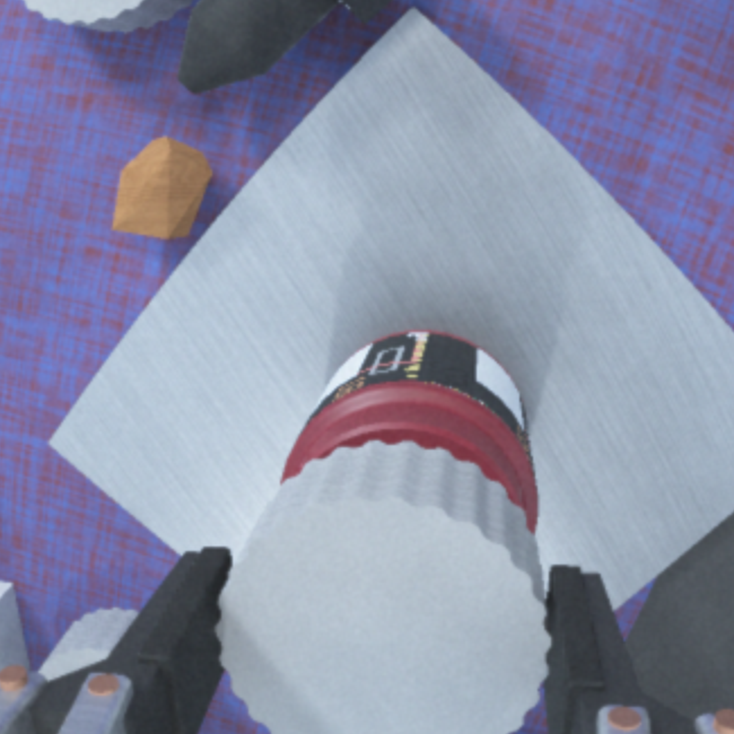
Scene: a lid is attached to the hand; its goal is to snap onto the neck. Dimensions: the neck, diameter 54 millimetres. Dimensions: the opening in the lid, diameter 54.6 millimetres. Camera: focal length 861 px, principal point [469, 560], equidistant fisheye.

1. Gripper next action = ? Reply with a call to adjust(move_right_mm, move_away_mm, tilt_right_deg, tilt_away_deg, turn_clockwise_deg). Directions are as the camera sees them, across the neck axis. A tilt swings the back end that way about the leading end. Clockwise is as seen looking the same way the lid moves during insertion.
adjust(0.0, 0.0, 0, 0, 0)
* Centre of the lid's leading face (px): [394, 580]
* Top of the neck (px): [401, 542]
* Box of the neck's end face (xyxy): [283, 429, 521, 642]
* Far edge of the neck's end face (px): [383, 641]
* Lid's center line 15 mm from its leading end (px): [386, 619]
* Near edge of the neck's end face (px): [422, 430]
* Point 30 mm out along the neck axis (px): [387, 615]
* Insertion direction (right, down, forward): [0.01, -0.46, 0.89]
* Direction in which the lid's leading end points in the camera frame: [0.02, -0.46, 0.89]
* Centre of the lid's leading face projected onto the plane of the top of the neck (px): [401, 542]
